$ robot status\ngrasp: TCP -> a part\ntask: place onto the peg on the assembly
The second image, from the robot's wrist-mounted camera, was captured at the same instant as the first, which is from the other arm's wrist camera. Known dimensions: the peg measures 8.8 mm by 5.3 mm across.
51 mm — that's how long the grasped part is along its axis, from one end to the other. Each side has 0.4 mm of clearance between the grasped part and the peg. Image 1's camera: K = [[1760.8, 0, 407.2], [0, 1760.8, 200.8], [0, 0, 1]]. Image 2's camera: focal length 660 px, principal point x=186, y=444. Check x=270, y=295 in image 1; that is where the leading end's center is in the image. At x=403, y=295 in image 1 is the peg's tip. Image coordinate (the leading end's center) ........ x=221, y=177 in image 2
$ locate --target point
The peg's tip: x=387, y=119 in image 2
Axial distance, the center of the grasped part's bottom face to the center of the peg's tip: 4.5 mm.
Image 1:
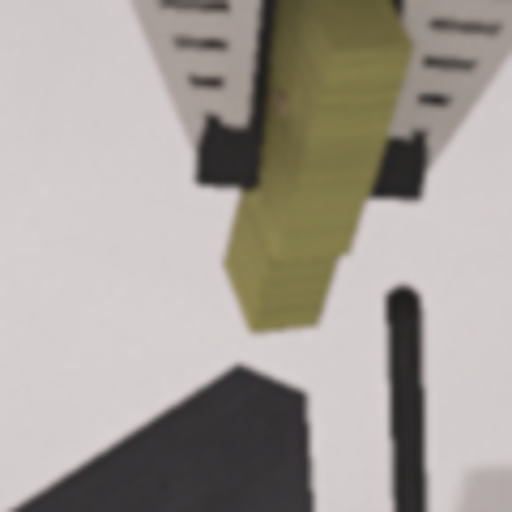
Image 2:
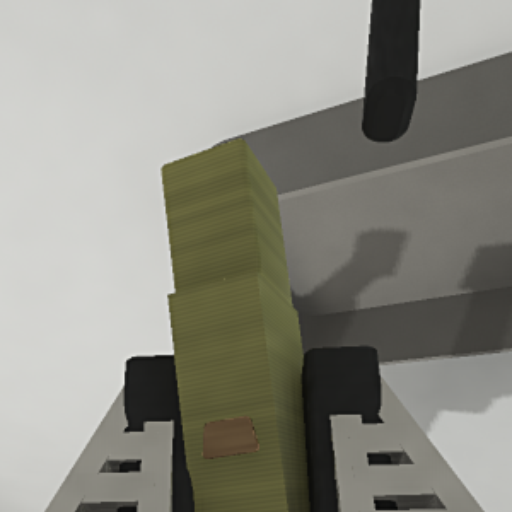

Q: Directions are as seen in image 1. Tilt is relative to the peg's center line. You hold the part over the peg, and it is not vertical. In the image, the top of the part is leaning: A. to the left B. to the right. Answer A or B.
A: B
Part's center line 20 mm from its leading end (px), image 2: x=241, y=336
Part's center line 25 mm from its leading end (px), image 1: x=306, y=162
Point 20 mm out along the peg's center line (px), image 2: x=379, y=263
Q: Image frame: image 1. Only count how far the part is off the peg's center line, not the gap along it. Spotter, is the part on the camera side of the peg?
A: Yes
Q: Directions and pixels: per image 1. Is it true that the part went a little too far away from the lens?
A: No
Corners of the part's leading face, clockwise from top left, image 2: x=158, y=164, x=242, y=135, x=277, y=188, x=203, y=211
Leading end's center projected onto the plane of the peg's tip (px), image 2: x=226, y=149
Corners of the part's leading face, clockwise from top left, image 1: x=219, y=262, x=289, y=255, x=321, y=328, x=249, y=337
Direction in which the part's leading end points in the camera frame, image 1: [-0.23, 0.71, 0.66]
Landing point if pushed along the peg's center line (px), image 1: x=272, y=323
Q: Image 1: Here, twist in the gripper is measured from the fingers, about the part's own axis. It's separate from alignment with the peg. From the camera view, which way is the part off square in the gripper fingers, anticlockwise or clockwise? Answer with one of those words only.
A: anticlockwise
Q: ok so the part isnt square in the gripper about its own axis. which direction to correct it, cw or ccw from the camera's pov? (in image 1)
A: cw
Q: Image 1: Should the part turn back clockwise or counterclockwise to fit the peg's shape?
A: clockwise
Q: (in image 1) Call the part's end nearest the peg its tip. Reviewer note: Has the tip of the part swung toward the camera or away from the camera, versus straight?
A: The tip has swung 17° away from the camera.
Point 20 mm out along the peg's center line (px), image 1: x=399, y=168
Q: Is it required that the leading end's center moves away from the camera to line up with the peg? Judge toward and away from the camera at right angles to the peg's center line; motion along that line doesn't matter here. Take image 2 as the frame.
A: No
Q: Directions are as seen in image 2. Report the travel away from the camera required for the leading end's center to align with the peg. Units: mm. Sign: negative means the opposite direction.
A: -6
